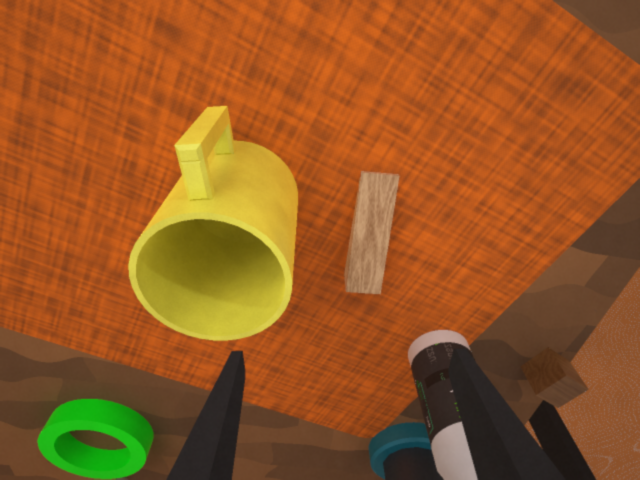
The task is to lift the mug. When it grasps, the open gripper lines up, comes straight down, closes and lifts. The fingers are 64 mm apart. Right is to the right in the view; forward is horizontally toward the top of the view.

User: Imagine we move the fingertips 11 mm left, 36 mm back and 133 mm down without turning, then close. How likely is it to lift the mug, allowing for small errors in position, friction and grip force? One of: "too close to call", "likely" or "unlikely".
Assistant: likely

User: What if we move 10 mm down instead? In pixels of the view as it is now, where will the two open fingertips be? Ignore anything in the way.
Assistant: (248, 337) and (442, 335)
